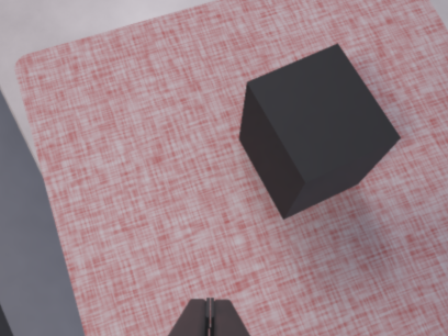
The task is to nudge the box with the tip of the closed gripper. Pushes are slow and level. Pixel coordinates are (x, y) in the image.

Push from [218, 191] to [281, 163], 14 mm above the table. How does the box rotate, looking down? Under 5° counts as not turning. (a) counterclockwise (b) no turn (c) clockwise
b
